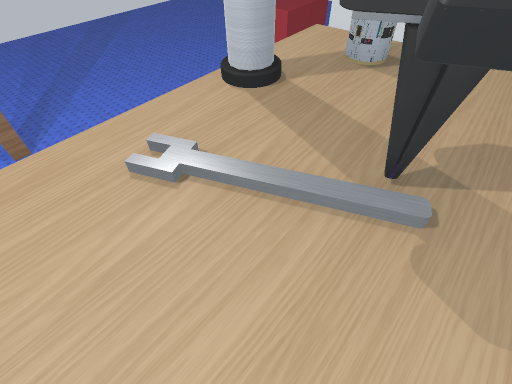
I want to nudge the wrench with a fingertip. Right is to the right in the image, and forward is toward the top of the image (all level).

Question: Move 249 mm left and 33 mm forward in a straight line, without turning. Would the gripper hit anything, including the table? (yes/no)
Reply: yes
